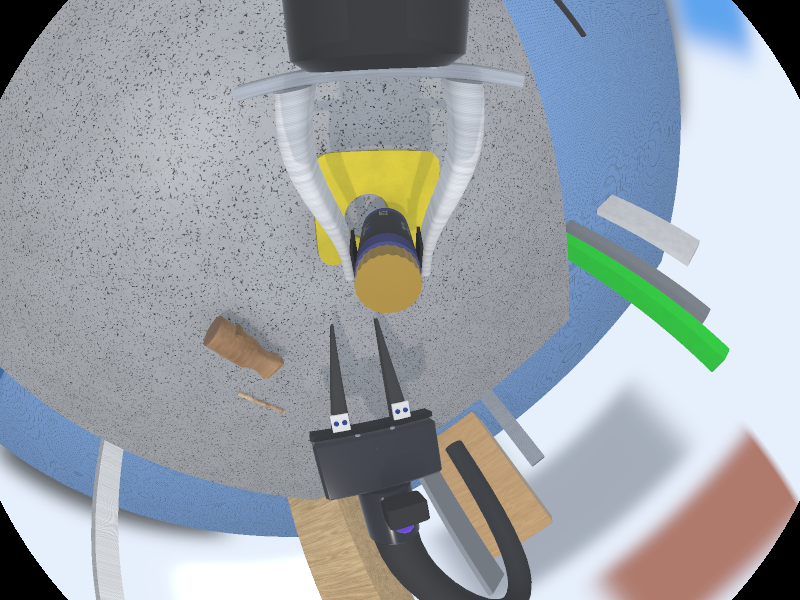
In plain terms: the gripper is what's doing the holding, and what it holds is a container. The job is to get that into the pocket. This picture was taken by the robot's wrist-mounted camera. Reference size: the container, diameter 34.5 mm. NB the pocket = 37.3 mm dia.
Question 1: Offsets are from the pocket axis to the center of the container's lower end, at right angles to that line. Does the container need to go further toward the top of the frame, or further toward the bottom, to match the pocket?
Further toward the top

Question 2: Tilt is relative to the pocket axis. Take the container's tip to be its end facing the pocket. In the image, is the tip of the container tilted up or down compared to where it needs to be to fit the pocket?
down

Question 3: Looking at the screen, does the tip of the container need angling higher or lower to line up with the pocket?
Higher

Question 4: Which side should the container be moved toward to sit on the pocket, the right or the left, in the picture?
left

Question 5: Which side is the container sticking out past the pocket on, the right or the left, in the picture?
right

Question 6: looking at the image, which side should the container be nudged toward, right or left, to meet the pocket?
left

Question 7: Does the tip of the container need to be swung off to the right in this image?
No.

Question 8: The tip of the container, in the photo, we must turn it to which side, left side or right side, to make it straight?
left

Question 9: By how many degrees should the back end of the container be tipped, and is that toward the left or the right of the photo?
20°, toward the right.
